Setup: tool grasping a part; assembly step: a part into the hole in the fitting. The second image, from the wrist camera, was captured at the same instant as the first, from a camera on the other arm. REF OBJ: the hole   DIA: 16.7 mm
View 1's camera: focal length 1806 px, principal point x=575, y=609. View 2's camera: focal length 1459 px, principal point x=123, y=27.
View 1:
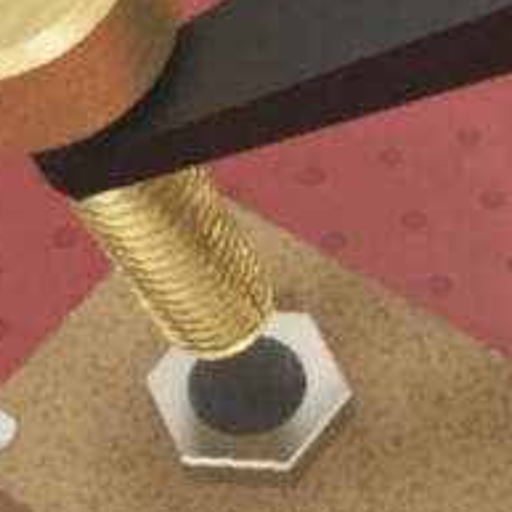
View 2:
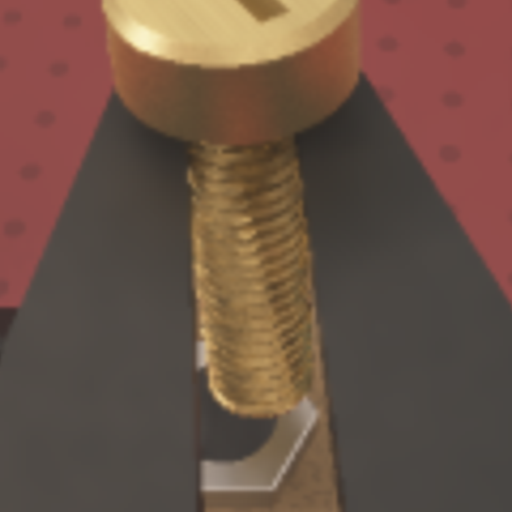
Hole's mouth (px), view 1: x=247, y=384
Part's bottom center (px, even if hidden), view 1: x=217, y=309
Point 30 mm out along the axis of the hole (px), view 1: x=214, y=254
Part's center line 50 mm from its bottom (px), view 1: x=75, y=86
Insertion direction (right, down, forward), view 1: [-0.03, 0.42, 0.91]
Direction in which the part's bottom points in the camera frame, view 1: [0.12, 0.33, 0.94]
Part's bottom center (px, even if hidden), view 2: x=260, y=376
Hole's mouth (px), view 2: x=223, y=411
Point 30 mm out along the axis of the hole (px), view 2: x=212, y=309
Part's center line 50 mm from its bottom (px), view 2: x=240, y=123
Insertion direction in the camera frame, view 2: [0.10, 0.67, 0.74]
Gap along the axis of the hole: 10 mm
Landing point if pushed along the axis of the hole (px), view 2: x=262, y=410
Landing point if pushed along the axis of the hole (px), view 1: x=228, y=351
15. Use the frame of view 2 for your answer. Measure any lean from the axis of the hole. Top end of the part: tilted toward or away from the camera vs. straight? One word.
away
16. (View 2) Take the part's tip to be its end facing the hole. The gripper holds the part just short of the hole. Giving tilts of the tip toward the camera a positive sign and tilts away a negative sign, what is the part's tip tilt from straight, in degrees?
+10°
